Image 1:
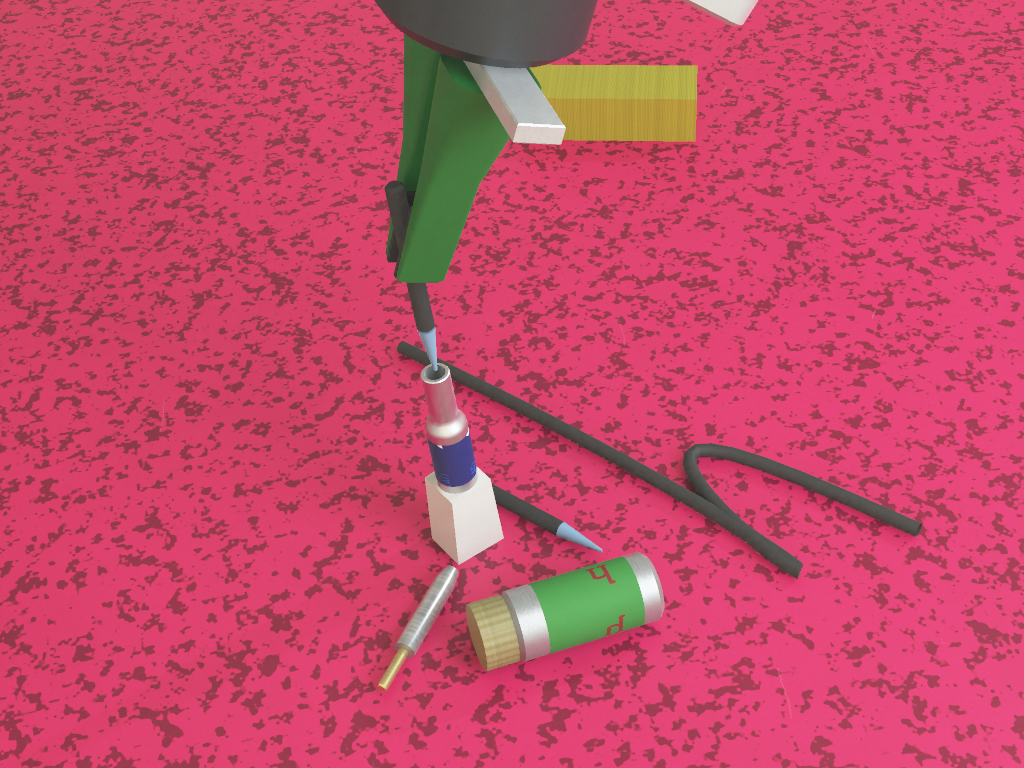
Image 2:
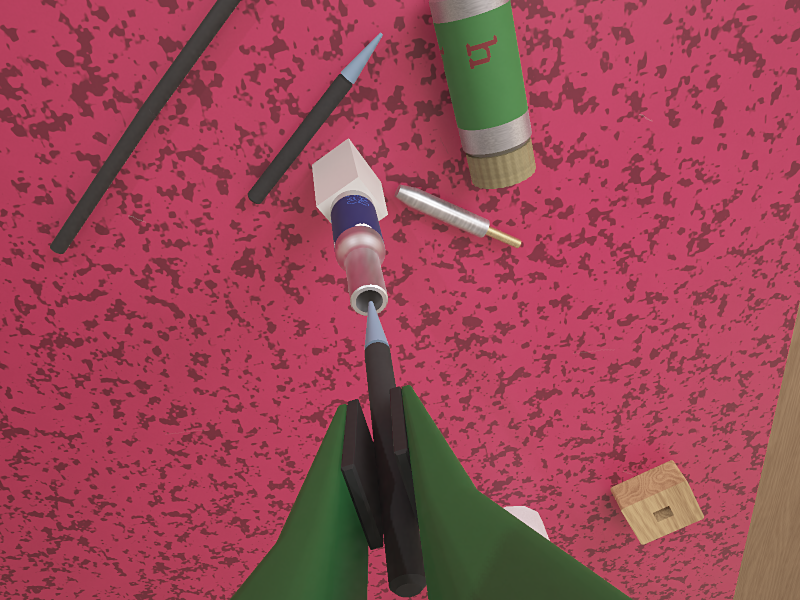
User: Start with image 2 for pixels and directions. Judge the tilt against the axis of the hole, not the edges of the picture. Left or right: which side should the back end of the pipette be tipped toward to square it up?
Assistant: Right
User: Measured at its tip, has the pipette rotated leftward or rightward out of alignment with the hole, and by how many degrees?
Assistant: Rightward, 2°
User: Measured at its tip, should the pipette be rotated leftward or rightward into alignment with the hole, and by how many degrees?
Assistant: Leftward, 2°
